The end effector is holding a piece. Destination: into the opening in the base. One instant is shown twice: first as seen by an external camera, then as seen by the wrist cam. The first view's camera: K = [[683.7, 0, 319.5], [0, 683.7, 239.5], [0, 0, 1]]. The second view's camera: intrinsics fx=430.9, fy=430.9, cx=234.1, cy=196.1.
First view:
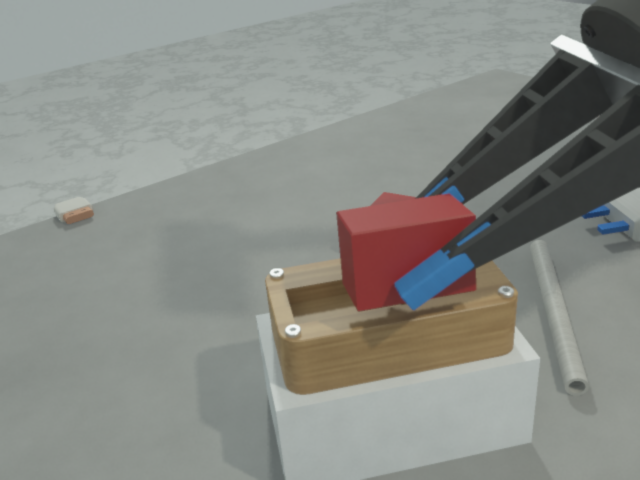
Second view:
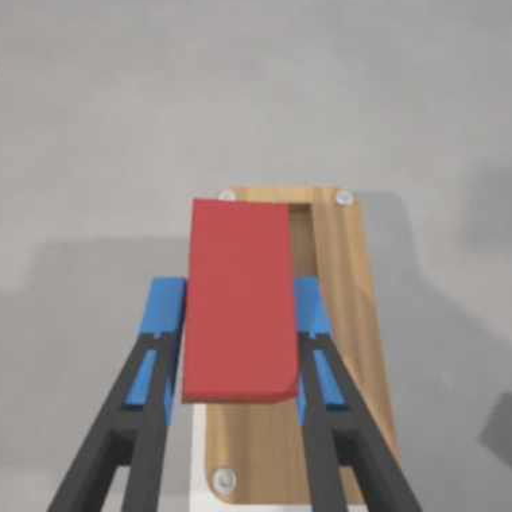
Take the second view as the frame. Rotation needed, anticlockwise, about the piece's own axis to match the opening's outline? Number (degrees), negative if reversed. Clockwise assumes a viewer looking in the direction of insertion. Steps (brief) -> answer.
Across its bottom, its midline runs from (187, 317) to (267, 319)
Matched to the opening, that would run from (187, 317) to (267, 319)
So it's rolled about 0°
Answer: 0
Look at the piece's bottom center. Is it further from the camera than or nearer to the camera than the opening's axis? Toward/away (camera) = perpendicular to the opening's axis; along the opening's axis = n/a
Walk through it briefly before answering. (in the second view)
The second view: bottom at (227, 318), opening at (279, 263)
The first view: bottom at (407, 287), opening at (346, 296)
Let g be the gap along the axis, d the offset away from the second view's camera, and s the offset to the right in the second view
s ≈ -13.3 mm
In the second view it looks -18.8 mm out along the axis: 0.36 g + 0.93 d + 0.12 s = -18.8
In the first view it looks 1.6 mm out along the axis: 0.83 g - 0.02 d + 0.56 s = 1.6
Solving: g = 10.4 mm, d = -22.5 mm
Answer: nearer
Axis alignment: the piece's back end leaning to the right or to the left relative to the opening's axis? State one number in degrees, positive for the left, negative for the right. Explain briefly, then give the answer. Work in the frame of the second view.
Bottom at (227, 318)
30 mm back along its center line: (241, 287)
If it were straight, that would be at (225, 286)
The difference has a component of 15.7 px to the right
At about 4.44 px/mm, that's 15.7 / 4.44 = 3.5 mm
Its back end leans asin(3.5 / 30) = 7° that way, so its bottom points to the left
Answer: -7
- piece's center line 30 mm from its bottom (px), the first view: (403, 213)
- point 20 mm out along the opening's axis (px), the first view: (343, 253)
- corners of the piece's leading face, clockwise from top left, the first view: (344, 284), (451, 266), (473, 291), (358, 311)
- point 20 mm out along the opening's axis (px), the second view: (285, 239)
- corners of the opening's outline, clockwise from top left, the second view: (240, 203), (311, 203), (324, 335), (241, 335)
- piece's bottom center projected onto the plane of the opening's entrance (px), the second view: (228, 326)
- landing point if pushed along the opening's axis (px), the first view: (407, 310)
